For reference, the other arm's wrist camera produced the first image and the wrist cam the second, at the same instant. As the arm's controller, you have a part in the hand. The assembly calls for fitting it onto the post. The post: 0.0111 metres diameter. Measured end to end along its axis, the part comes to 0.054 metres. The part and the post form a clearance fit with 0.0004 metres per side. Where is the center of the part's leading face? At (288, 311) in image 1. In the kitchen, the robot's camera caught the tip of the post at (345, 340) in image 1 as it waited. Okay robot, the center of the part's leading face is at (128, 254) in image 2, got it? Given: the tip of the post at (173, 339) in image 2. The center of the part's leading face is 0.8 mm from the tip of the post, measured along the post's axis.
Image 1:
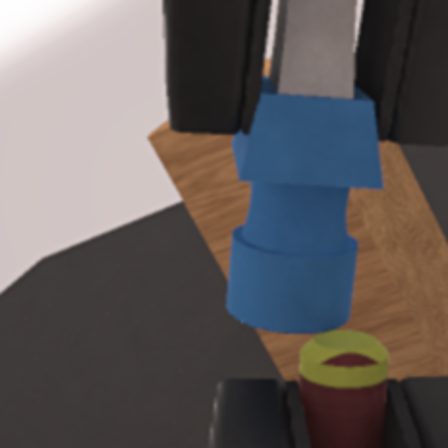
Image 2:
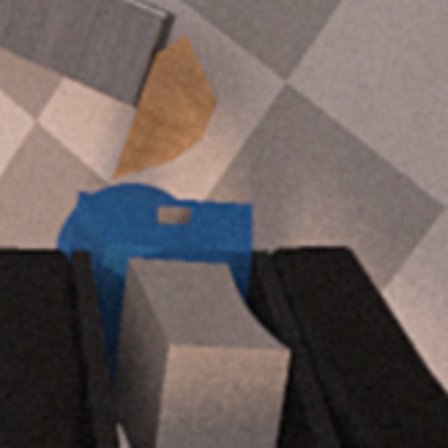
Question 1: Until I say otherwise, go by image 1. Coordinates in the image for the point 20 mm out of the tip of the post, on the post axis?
(352, 180)
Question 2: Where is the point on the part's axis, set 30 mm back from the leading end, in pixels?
(308, 86)
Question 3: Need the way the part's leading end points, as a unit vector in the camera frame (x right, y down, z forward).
[-0.06, 0.97, 0.24]
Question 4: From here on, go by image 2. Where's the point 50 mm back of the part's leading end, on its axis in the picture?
(206, 418)
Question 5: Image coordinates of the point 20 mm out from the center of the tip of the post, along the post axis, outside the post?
(195, 388)
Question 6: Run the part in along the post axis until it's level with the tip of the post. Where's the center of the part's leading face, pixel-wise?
(128, 253)
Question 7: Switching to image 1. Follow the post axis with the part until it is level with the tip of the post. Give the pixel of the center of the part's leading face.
(287, 317)
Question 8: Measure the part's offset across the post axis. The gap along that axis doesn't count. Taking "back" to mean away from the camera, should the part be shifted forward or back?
forward
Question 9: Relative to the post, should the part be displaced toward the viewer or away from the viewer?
Toward the viewer
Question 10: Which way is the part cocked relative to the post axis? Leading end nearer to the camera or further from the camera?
further
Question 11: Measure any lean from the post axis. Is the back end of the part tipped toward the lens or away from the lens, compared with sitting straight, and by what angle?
Toward the lens, 3.4°
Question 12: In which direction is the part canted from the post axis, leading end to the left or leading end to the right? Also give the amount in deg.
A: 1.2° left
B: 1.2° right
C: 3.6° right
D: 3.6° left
D
